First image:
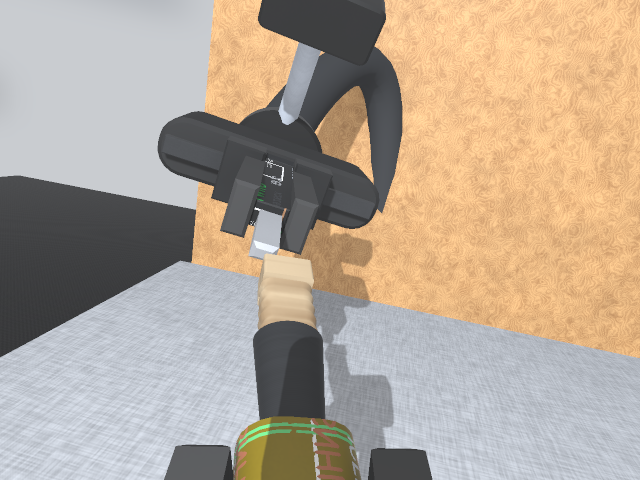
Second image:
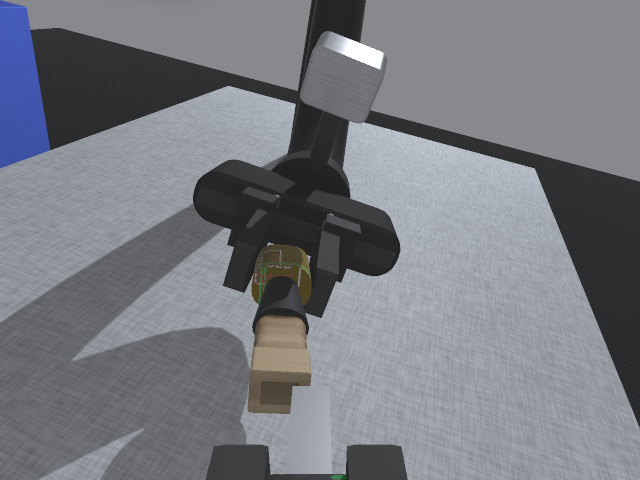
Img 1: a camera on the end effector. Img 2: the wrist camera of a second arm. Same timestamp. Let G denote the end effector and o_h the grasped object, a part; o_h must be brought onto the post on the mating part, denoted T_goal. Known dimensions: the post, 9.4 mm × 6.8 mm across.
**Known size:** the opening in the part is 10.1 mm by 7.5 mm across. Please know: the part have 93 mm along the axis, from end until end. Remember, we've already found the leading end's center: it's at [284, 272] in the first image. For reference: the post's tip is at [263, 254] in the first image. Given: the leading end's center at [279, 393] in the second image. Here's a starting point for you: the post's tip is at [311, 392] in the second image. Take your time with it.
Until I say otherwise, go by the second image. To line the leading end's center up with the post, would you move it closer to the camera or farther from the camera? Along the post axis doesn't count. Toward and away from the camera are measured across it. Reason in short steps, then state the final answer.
The second image: leading end at [279, 393], post at [311, 392]
The first image: leading end at [284, 272], post at [263, 254]
Let g be the gap along the axis, d the offset away from the second image's camera, and s the offset to the right in the second image
s ≈ -8.5 mm
In the second image it looks -0.5 mm out along the axis: 0.63 g - 0.78 d - 0.04 s = -0.5
In the first image it looks 5.3 mm out along the axis: 0.5 g + 0.86 d - 0.06 s = 5.3
Solving: g = 3.2 mm, d = 3.7 mm
Answer: closer
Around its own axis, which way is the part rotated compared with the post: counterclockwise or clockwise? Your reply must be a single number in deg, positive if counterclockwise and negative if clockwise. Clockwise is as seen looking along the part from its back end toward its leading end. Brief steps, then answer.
Across its leading end, its midline runs from [248, 392] to [309, 394]
Matched to the post, that would run from [248, 395] to [309, 392]
So it's rolled about 6° counterclockwise
Answer: 6
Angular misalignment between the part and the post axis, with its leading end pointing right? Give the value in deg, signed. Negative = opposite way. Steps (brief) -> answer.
Leading end at [279, 393]
50 mm back along its center line: [281, 307]
If it were straight, that would be at [291, 305]
The difference has a component of 9.7 px left
At about 2.62 px/mm, that's 9.7 / 2.62 = 3.7 mm
Its back end leans asin(3.7 / 50) = 4° that way, so its leading end points right
Answer: 4
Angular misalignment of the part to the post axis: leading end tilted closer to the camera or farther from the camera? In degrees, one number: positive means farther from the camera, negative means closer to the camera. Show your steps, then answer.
Leading end at [279, 393]
50 mm back along its center line: [281, 307]
If it were straight, that would be at [291, 305]
The difference has a component of 2.0 px farther from the camera
At about 2.33 px/mm, that's 2.0 / 2.33 = 0.9 mm
Its back end leans asin(0.9 / 50) = 1° that way, so its leading end points closer to the camera
Answer: -1
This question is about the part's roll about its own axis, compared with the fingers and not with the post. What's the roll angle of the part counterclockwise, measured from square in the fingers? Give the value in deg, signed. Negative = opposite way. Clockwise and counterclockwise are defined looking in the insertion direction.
-13
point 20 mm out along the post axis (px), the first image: [258, 286]
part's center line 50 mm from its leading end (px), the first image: [290, 385]
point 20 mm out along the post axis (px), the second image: [312, 348]
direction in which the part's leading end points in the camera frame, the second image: [0.08, 0.32, -0.94]
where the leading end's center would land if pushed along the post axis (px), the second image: [278, 401]
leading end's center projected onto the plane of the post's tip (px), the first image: [284, 268]
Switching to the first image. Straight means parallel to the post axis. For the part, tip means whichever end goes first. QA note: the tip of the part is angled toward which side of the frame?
Left
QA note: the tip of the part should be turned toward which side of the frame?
Right
